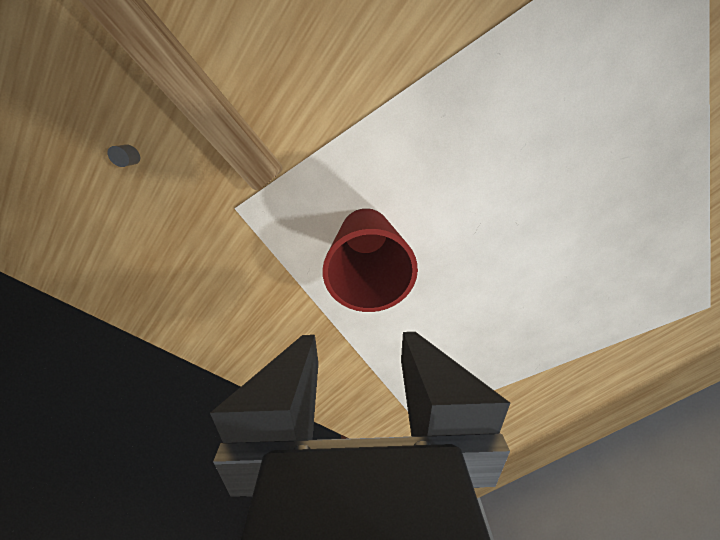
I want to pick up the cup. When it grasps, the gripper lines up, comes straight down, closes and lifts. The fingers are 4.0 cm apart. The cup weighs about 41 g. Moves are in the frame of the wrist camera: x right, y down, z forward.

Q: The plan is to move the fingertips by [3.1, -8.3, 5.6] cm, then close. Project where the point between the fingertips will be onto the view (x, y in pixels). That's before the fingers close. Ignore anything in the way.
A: [405, 199]

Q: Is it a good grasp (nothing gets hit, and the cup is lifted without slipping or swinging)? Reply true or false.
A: false
